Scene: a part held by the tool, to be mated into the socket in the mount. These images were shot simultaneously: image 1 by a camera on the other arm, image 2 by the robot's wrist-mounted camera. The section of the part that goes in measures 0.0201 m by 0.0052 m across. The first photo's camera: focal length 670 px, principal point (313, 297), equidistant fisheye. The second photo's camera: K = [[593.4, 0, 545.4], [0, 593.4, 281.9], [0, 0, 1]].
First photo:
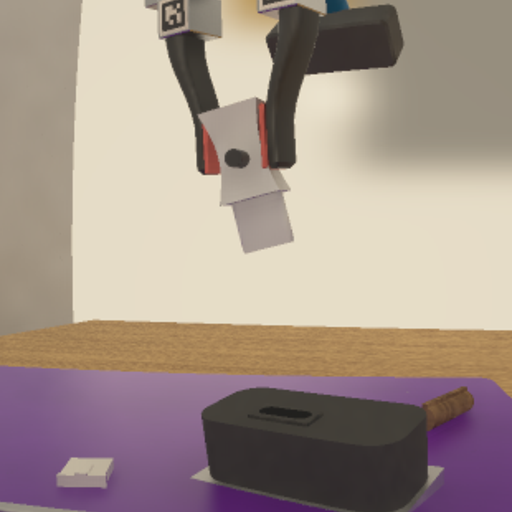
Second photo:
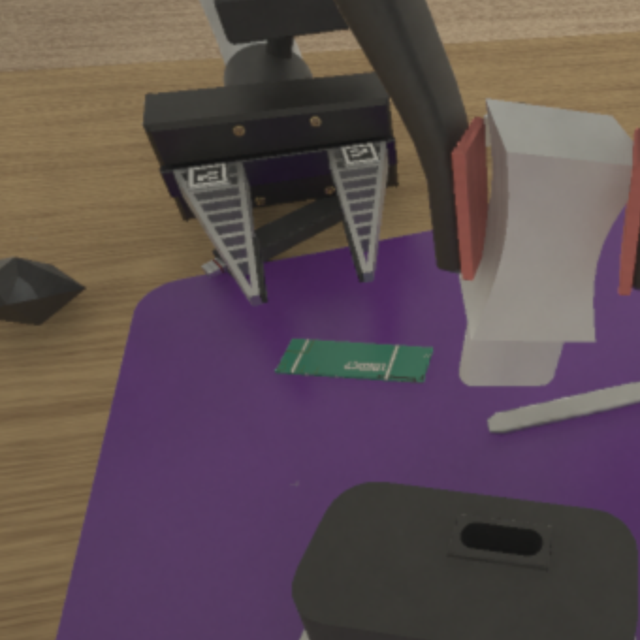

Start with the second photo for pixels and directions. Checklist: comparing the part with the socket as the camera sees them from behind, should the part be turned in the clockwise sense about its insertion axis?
Yes
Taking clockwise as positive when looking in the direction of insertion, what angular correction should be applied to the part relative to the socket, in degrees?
21°
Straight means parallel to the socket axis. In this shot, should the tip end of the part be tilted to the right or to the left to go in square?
It should be tilted to the right.
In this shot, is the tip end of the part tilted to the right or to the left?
It's tilted to the left.
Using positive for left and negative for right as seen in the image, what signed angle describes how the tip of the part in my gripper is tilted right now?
11°
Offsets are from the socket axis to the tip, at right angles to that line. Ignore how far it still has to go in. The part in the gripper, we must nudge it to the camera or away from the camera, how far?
Away from the camera, 4.5 mm.
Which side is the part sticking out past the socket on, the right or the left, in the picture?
right
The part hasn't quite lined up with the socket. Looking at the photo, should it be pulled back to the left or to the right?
It should be pulled back to the left.
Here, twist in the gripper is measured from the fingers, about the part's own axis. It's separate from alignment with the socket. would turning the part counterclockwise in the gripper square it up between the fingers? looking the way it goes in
no
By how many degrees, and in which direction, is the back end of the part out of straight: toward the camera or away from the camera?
2°, toward the camera
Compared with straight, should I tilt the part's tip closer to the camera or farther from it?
Closer to the camera.
